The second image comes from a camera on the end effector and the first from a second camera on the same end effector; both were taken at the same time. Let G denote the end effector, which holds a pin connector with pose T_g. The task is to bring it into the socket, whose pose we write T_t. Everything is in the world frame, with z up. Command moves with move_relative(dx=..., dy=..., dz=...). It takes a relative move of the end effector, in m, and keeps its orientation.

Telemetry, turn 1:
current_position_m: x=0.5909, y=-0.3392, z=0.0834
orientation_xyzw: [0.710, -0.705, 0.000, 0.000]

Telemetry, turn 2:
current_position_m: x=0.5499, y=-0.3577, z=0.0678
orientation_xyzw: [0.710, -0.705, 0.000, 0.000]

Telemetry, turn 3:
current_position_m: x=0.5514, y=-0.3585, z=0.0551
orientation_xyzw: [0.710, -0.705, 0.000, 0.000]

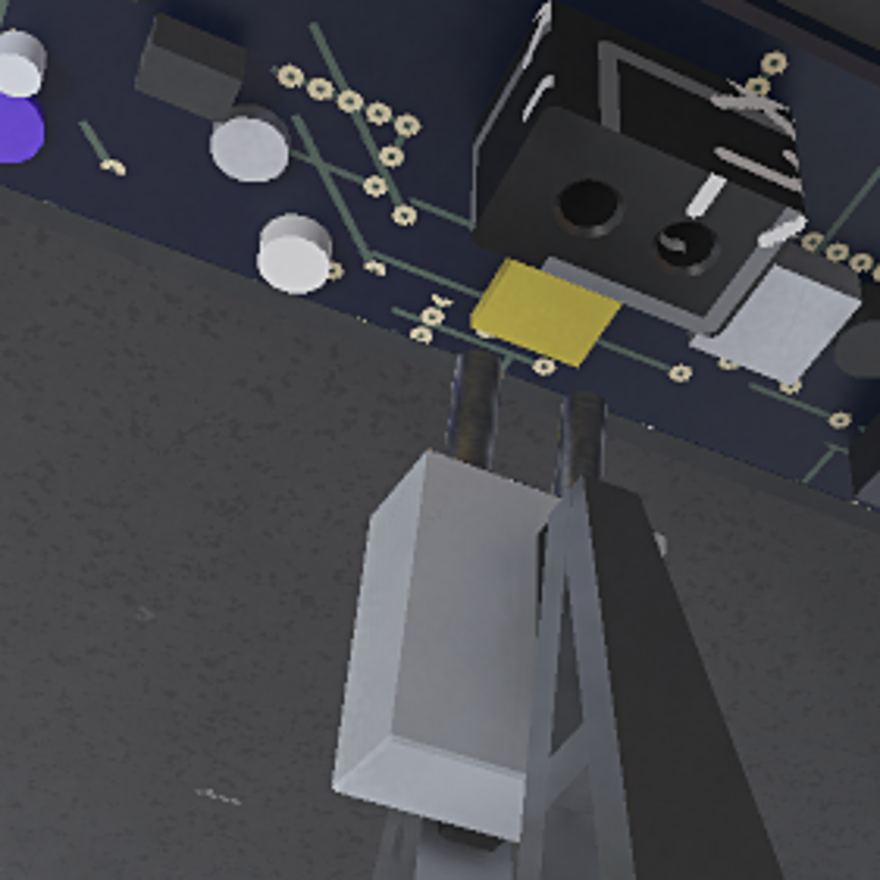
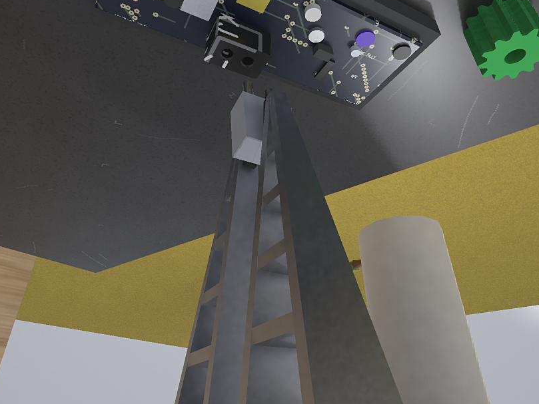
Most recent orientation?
[0.710, -0.705, 0.000, 0.000]
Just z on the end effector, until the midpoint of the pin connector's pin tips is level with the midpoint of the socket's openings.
move_relative(dx=0.0000, dy=0.0000, dz=-0.0152)
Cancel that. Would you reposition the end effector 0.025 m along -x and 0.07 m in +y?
move_relative(dx=-0.0250, dy=0.0700, dz=0.0000)
